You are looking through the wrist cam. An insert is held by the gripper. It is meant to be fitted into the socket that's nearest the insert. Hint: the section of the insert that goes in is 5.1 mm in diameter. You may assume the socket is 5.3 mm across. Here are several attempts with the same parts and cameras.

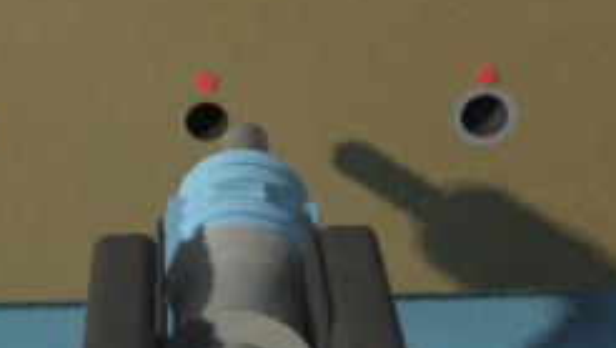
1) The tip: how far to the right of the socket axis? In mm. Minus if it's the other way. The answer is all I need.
+4
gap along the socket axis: 11 mm

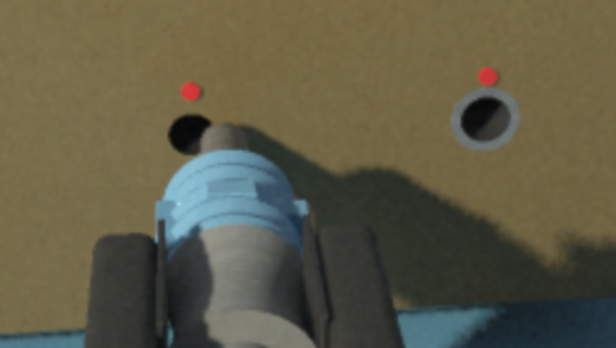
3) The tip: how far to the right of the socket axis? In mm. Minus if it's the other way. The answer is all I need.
+3
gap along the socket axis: 2 mm

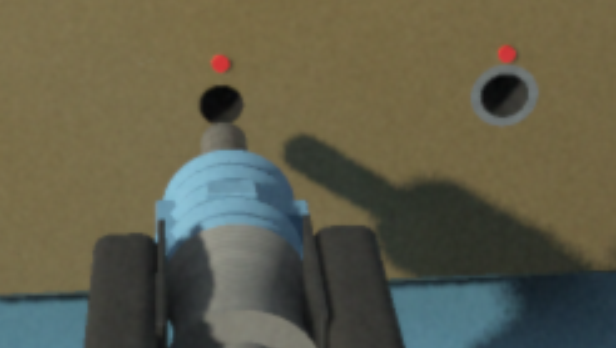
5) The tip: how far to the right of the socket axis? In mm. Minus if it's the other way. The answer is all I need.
0
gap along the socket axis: 8 mm
